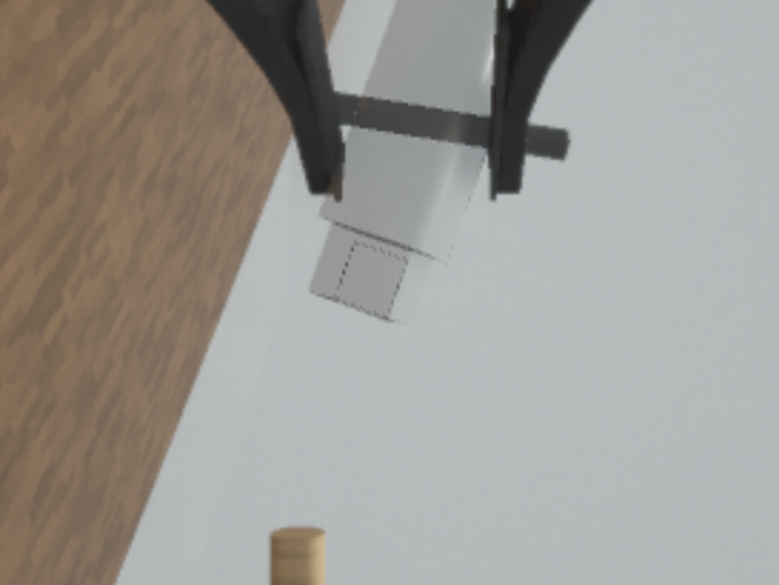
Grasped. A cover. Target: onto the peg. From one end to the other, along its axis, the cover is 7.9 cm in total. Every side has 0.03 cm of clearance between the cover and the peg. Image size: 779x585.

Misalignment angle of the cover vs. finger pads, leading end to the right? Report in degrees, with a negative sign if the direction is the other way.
-20
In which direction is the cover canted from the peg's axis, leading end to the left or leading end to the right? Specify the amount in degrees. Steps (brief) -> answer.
Leading end at (360, 309)
30 mm back along its center line: (435, 97)
If it were straight, that would be at (360, 83)
The difference has a component of 75.4 px to the right
At about 7.46 px/mm, that's 75.4 / 7.46 = 10.1 mm
Its back end leans asin(10.1 / 30) = 20° that way, so its leading end points to the left
=> 20 degrees left
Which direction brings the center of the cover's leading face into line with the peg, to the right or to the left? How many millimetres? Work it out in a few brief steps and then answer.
Leading end at (360, 309), peg at (297, 532)
Gap along the axis ≈ 28.7 mm
Pushed straight on, it lands at (360, 530)
Its miss has a component of 63.0 px to the right
Scale that way ≈ 7.78 px/mm
Offset = 63.0 / 7.78 = 8.1 mm
=> 8.1 mm left
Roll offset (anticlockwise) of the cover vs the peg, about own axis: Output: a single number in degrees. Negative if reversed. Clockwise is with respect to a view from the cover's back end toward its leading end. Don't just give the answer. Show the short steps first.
Across its leading end, its midline runs from (320, 294) to (400, 324)
Matched to the peg, that would run from (317, 294) to (403, 324)
So it's rolled about 16° clockwise
=> -16
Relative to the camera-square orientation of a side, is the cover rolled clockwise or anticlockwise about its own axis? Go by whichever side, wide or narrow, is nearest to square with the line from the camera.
Clockwise
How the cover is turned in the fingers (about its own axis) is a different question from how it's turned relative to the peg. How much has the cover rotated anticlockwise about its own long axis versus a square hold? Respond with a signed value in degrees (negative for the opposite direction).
-16
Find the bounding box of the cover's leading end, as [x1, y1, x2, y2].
[305, 291, 412, 326]
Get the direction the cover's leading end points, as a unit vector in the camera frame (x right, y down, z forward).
[-0.33, 0.94, -0.07]
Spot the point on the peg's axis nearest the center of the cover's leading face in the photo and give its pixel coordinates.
(297, 309)
